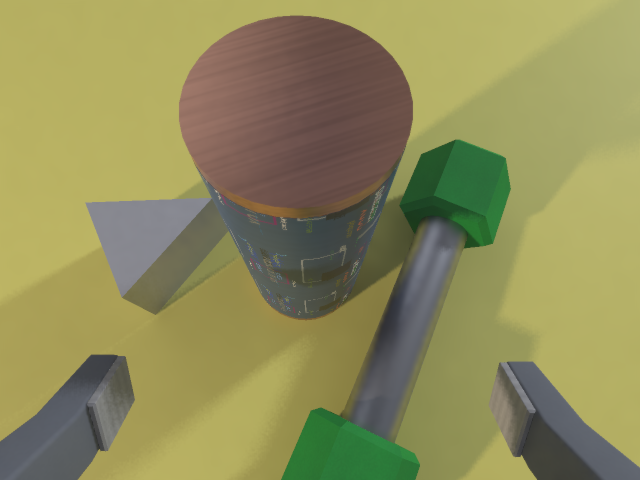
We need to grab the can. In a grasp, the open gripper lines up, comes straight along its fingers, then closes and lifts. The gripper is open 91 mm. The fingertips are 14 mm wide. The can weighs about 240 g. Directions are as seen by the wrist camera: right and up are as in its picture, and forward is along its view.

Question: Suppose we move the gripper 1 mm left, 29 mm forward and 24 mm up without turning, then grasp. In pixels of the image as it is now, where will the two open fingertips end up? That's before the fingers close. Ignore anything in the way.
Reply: [169, 272] and [452, 277]

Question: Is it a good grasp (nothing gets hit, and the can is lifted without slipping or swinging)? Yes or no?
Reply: No

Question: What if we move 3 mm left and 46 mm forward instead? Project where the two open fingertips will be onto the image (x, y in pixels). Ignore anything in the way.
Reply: [180, 336] and [431, 340]

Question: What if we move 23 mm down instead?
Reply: [133, 471] and [495, 476]
